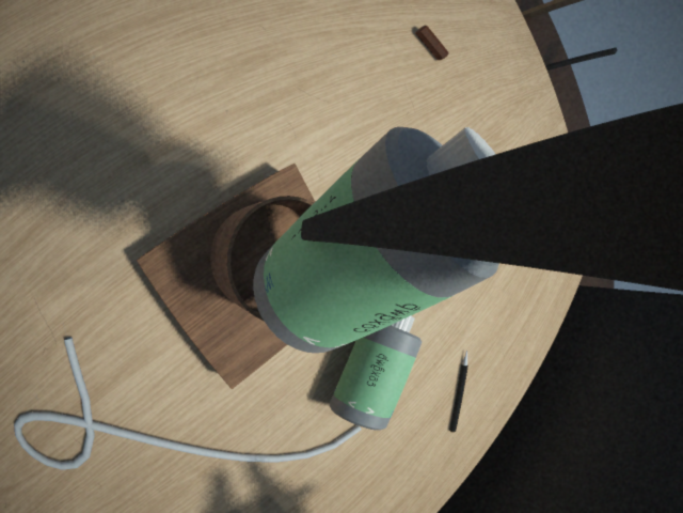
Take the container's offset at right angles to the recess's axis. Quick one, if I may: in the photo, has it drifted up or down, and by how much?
Down, 12.8 mm

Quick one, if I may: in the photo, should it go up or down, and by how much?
Up, 12.8 mm

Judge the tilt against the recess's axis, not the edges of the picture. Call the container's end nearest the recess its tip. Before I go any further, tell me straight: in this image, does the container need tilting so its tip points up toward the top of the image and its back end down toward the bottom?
Yes

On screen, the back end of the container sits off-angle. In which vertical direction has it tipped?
Up

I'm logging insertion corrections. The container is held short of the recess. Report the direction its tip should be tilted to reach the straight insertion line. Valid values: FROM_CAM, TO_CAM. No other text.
FROM_CAM
